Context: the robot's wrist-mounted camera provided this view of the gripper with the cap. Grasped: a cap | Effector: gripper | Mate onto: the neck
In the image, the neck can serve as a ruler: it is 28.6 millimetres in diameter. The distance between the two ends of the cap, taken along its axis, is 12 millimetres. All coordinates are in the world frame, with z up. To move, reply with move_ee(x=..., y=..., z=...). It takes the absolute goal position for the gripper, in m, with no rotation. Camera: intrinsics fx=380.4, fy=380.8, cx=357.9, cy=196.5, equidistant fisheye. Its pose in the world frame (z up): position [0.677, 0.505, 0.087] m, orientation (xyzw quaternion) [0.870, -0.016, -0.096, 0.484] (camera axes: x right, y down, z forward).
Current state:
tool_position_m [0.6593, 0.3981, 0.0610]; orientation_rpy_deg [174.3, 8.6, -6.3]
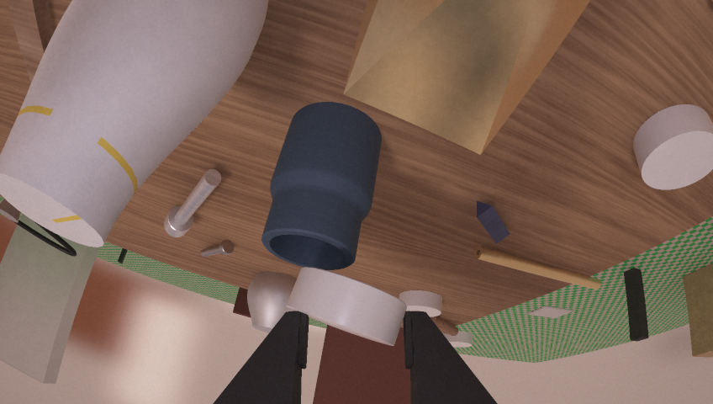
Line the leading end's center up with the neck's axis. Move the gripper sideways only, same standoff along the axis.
move_ee(x=0.6446, y=0.4026, z=0.0610)
